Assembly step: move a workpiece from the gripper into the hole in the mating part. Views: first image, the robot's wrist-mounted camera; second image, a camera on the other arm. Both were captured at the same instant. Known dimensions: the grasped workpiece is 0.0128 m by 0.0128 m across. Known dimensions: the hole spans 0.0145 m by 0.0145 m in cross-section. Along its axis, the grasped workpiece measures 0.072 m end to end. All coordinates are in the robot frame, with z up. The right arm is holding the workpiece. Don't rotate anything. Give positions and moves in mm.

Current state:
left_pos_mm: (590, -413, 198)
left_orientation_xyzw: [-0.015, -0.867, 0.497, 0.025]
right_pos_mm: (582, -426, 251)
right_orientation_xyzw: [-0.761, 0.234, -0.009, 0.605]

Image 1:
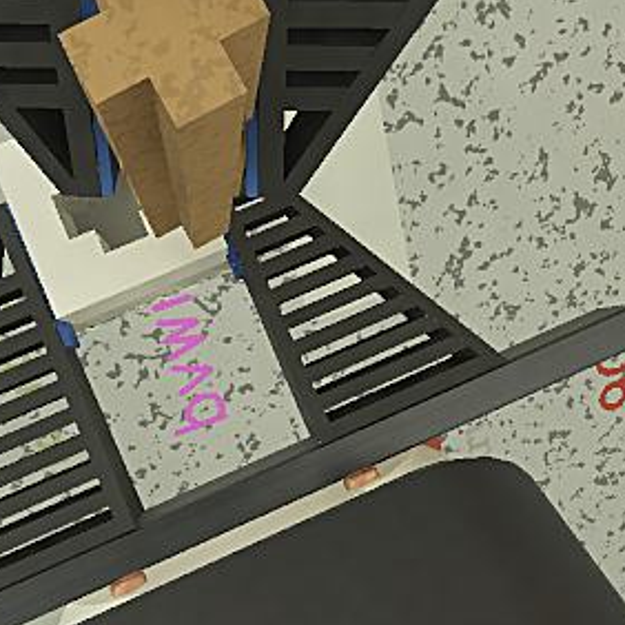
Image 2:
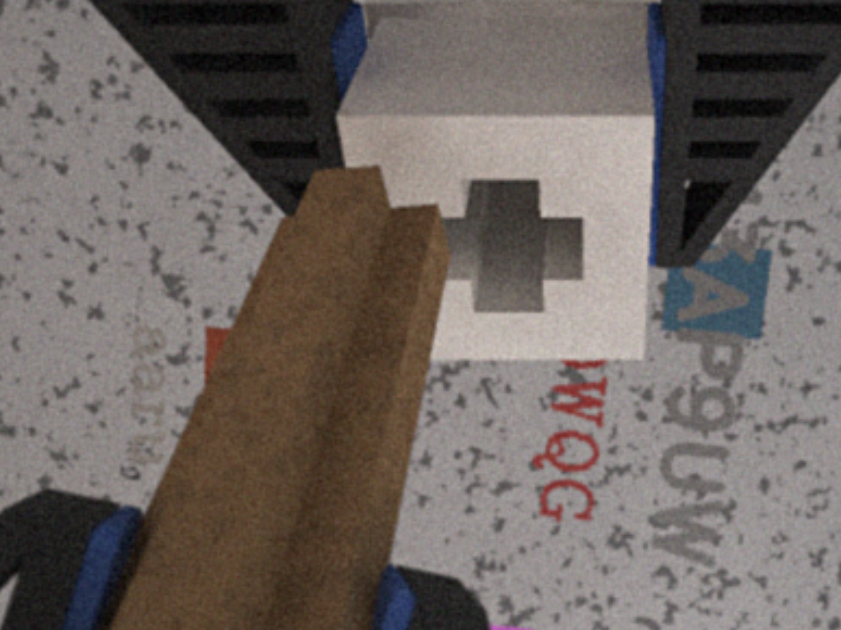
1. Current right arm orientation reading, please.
[-0.761, 0.234, -0.009, 0.605]
